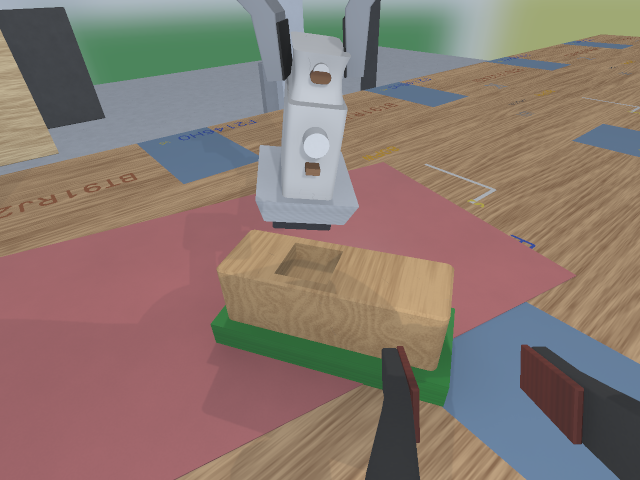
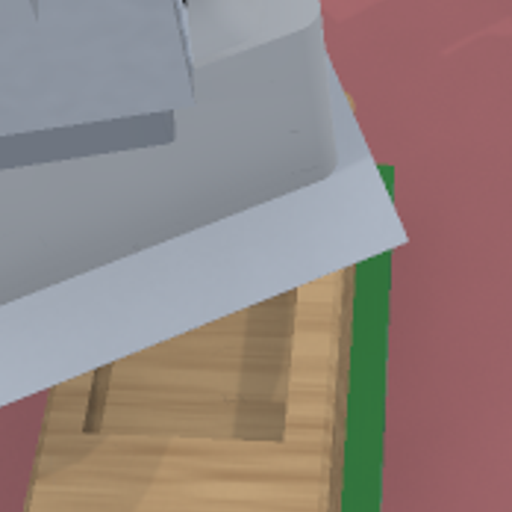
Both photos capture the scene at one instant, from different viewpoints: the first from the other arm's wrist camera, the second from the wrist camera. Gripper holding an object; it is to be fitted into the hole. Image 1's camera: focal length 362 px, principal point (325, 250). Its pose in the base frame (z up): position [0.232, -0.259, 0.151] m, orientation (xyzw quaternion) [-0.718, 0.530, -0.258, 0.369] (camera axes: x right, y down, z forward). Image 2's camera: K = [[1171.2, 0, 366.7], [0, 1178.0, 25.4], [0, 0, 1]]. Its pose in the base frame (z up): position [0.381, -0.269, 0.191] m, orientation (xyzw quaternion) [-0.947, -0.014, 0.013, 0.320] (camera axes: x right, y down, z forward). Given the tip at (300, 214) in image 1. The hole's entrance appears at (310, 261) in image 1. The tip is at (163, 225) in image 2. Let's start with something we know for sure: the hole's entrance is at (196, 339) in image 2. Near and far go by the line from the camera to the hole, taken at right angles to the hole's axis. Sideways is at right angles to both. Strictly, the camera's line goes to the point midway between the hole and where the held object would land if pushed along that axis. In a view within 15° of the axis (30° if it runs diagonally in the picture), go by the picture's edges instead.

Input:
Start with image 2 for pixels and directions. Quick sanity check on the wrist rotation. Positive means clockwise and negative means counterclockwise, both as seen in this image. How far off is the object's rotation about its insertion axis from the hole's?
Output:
-25°

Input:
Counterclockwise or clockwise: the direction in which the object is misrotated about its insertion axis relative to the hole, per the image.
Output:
counterclockwise

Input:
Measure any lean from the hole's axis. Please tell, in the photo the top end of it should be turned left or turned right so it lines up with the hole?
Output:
right

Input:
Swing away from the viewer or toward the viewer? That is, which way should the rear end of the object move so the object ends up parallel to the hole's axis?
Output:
away

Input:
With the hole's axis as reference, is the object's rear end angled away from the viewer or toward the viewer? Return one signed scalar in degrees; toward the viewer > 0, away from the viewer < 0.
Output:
9

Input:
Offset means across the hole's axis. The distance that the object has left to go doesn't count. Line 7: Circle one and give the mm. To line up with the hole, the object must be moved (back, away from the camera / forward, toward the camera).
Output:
Forward, toward the camera, 3 mm

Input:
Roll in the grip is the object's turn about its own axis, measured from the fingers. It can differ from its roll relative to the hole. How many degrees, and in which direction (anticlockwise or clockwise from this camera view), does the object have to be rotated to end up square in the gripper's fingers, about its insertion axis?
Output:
12°, clockwise

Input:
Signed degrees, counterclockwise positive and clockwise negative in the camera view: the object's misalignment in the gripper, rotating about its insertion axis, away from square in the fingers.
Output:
12°
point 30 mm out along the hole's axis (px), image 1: (306, 205)
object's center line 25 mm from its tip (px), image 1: (306, 159)
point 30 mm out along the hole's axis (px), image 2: (160, 230)
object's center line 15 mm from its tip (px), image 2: (137, 178)
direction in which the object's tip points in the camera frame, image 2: [0.02, 0.47, 0.88]
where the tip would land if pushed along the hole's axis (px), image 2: (193, 318)
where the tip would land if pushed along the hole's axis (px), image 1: (303, 261)
